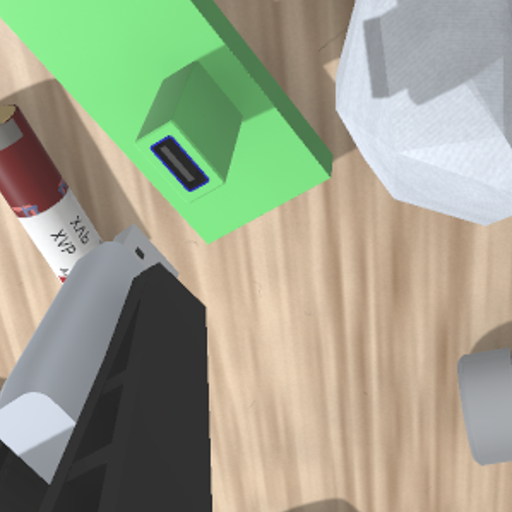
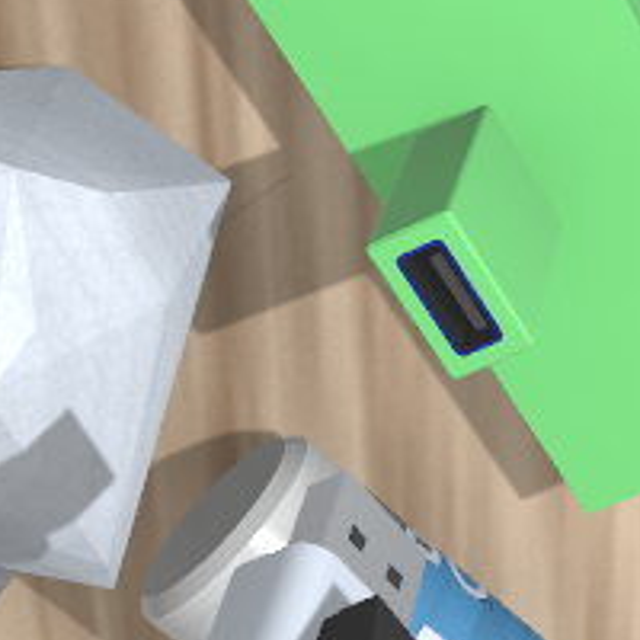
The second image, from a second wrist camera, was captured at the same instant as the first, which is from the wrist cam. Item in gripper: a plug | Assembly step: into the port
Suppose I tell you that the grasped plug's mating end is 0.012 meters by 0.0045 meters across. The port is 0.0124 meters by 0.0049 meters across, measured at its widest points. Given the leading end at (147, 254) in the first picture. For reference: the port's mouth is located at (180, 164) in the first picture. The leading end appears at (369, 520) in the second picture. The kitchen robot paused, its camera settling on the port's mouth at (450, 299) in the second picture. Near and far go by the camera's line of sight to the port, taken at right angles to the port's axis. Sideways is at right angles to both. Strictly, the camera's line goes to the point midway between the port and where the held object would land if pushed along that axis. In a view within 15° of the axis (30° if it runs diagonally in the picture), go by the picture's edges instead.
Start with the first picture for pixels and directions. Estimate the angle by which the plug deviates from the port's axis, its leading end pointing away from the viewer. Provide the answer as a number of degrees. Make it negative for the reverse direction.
8.0

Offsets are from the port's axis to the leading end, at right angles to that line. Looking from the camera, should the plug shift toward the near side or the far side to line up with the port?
Far side

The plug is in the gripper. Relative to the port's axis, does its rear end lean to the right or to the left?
Left

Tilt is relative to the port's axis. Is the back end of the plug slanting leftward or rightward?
It slants leftward.
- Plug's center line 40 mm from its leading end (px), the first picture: (80, 402)
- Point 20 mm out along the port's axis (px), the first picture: (160, 220)
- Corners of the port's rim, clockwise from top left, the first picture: (151, 147), (170, 136), (208, 180), (189, 190)
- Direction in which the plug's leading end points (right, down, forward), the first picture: [-0.01, -0.39, 0.92]
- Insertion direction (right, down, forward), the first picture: [0.00, -0.52, 0.85]
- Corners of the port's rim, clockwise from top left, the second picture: (398, 260), (439, 242), (500, 336), (460, 353)
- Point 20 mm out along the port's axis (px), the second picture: (415, 400)
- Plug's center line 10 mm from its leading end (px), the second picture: (343, 602)
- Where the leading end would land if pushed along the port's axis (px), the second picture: (436, 326)
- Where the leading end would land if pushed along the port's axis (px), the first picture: (185, 149)

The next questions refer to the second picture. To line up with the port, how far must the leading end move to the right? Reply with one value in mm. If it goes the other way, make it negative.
0.4
